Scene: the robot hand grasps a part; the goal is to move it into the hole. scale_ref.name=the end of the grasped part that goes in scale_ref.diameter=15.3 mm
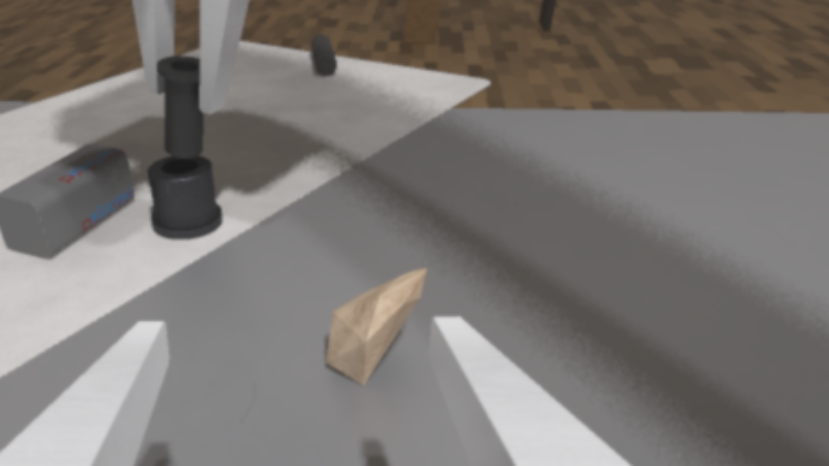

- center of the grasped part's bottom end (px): (183, 148)
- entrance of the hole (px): (179, 166)
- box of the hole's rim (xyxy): [160, 159, 198, 174]
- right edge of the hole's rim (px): (198, 164)
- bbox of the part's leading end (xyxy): [164, 140, 202, 158]
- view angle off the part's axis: 63°
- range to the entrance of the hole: 28.0 cm
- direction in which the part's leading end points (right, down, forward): [-0.10, 0.75, 0.66]
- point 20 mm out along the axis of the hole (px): (172, 118)
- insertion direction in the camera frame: [0.05, 0.80, 0.59]
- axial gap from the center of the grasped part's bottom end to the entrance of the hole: 9 mm
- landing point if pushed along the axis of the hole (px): (186, 169)

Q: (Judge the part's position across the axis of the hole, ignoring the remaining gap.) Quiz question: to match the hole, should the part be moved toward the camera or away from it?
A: Away from it

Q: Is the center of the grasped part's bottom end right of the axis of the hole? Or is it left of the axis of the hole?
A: right

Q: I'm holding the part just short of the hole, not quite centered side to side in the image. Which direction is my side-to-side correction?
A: Leftward.

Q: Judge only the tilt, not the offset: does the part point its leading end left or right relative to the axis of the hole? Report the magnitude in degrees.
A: 8° left

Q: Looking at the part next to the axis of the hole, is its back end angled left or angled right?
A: right

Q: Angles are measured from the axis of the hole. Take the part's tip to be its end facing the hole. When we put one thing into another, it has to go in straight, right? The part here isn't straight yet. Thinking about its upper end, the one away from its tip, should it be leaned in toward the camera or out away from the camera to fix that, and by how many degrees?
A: Out away from the camera, 6 degrees.

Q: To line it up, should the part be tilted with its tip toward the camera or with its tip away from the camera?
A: Tilt it 6° with its tip toward the camera.
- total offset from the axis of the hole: 4 mm
